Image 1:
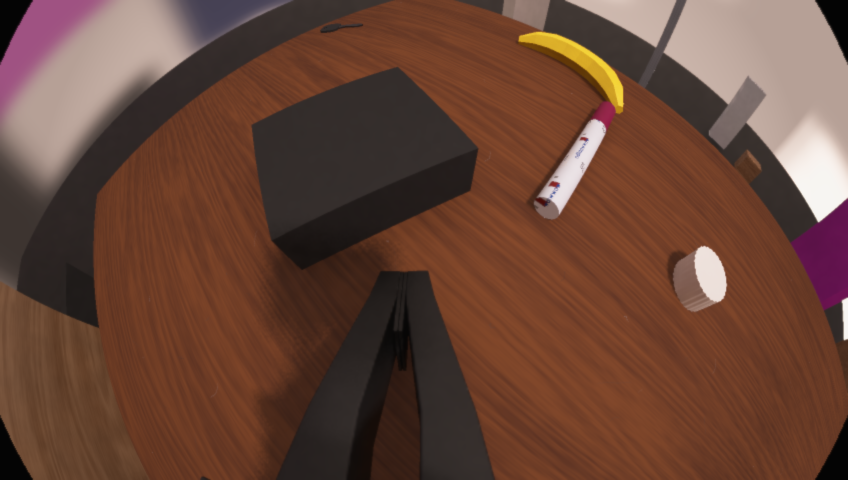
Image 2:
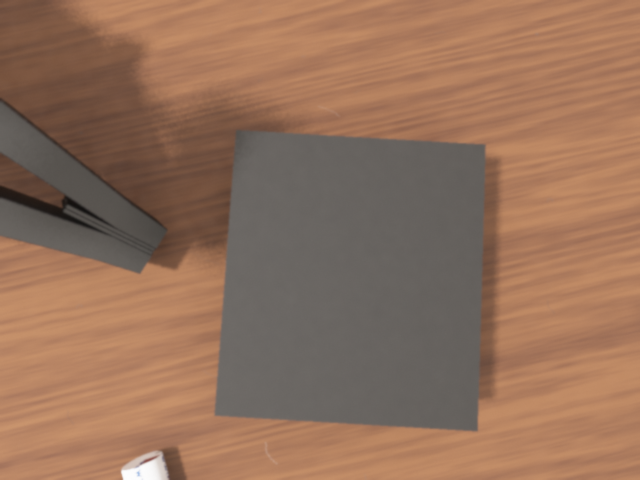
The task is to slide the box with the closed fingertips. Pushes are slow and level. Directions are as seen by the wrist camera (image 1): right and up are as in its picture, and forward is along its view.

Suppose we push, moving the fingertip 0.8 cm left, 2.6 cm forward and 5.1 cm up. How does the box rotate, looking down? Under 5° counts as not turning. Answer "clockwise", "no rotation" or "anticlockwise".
anticlockwise

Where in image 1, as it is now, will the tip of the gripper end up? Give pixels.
(394, 189)

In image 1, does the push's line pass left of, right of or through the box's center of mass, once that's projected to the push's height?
Right of it

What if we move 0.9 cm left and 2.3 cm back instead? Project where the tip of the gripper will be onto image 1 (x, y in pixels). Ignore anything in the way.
(377, 302)

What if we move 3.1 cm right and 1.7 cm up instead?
(473, 255)
